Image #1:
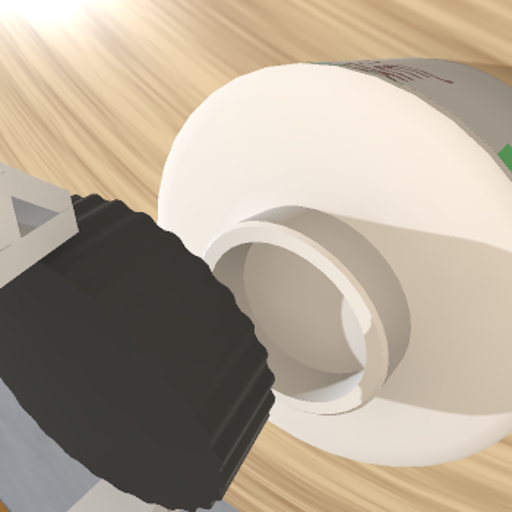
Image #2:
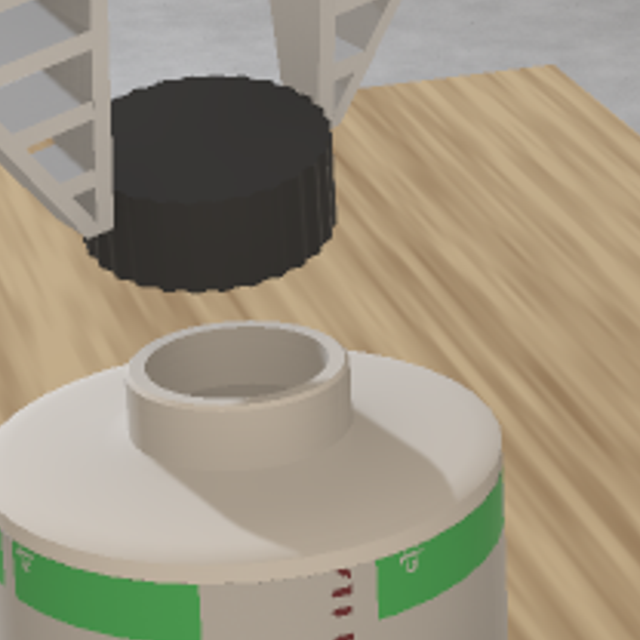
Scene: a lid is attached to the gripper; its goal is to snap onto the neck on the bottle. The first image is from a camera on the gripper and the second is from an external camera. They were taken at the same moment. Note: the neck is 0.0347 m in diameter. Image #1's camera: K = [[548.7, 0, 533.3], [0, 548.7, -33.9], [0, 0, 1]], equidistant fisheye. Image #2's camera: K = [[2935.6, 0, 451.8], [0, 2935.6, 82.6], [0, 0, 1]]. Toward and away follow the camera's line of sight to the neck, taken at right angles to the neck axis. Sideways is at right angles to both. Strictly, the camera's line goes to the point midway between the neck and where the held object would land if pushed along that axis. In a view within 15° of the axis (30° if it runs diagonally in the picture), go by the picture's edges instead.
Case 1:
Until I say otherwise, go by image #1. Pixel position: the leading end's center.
(143, 329)
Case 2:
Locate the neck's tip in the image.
(281, 327)
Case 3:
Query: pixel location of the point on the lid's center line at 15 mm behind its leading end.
(78, 390)
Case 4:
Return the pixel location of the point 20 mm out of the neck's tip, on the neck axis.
(201, 387)
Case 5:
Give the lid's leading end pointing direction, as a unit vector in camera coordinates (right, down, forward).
[-0.01, 0.01, 1.00]
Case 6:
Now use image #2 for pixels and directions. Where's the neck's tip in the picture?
(237, 361)
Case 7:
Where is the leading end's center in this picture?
(210, 224)
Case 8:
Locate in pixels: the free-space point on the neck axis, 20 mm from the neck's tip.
(230, 240)
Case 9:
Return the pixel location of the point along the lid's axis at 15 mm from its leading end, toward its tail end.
(203, 140)
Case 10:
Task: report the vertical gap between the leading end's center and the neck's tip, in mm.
19 mm
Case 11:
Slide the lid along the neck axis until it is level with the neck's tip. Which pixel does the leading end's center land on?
(216, 335)
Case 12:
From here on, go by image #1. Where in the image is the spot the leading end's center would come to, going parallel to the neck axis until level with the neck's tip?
(223, 286)
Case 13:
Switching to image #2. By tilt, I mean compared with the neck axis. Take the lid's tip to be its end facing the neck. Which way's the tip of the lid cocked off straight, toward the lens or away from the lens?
Away
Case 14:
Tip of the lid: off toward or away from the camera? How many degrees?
Away, 11°
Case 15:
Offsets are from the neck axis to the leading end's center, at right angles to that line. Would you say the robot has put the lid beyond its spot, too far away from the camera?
Yes
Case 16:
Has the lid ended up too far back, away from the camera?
Yes
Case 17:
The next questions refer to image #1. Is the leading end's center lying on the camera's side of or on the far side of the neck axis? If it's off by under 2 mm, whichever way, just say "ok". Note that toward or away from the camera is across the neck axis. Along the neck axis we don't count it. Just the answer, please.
far side
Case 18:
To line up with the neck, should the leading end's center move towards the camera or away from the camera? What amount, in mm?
towards, 5 mm
